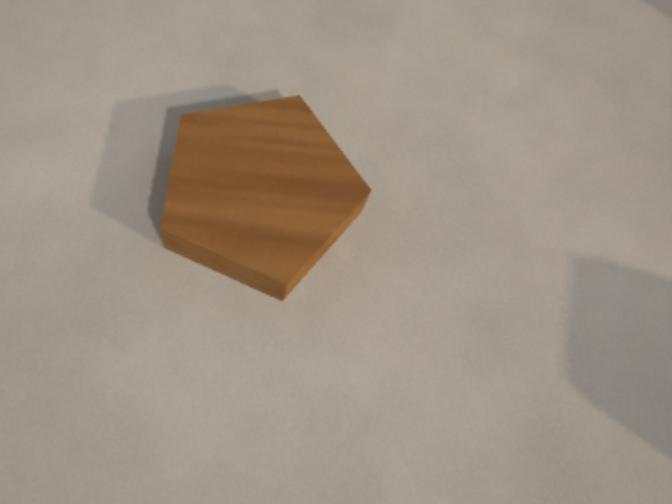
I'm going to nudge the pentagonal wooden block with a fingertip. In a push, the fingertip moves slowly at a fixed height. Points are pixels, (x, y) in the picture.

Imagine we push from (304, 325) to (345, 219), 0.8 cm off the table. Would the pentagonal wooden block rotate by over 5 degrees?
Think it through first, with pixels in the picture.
In the picture, it goes mostly up.
The center of mass is at (258, 189).
The push's line passes right of the center of mass.
Pushing up, right of the center of mass, turns it counterclockwise.
Answer: Yes
